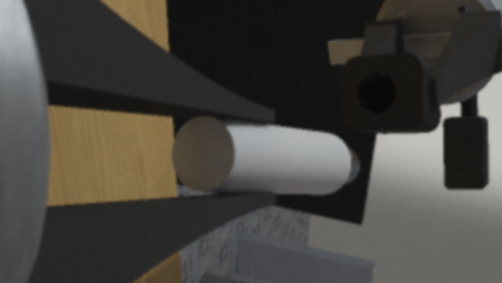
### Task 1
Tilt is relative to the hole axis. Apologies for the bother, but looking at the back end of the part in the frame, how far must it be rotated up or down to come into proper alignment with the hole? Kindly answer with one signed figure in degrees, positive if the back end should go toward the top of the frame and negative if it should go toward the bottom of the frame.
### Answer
-2°
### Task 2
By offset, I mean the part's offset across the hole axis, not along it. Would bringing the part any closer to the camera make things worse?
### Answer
No
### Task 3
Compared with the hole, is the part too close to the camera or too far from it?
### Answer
Too far
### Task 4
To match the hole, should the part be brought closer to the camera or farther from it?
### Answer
Closer
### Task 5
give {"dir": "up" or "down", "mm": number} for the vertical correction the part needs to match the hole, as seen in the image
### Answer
{"dir": "up", "mm": 31}
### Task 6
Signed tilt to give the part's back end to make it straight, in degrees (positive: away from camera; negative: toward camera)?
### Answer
-2°
